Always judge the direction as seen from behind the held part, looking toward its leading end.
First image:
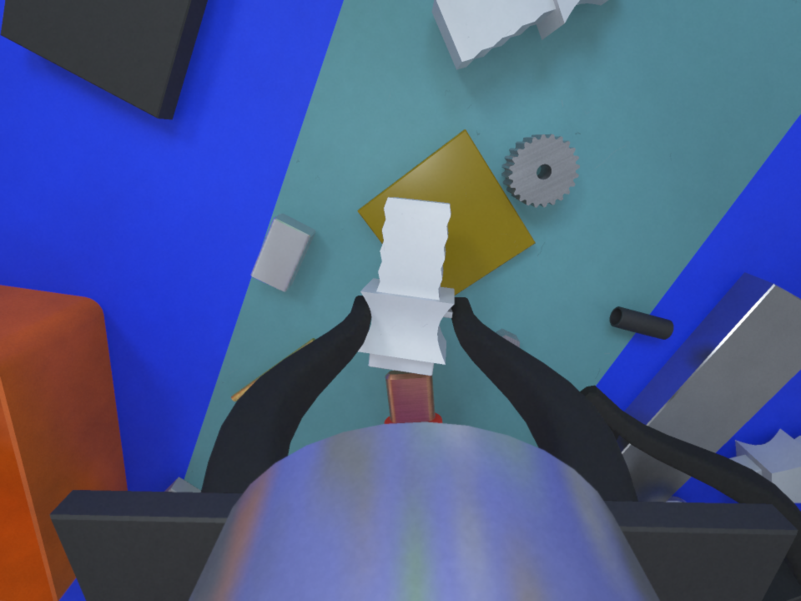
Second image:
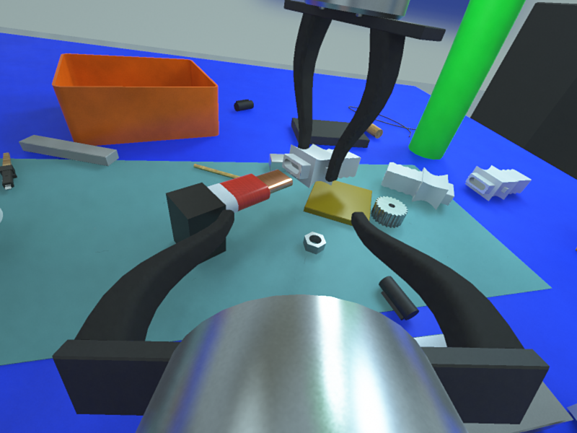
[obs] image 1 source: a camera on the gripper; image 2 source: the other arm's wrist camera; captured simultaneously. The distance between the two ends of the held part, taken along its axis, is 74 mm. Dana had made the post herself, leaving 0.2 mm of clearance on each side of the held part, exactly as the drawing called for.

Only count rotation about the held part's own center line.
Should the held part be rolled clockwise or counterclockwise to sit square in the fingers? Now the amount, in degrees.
counterclockwise, 6°
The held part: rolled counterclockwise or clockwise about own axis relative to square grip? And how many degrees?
clockwise, 6°
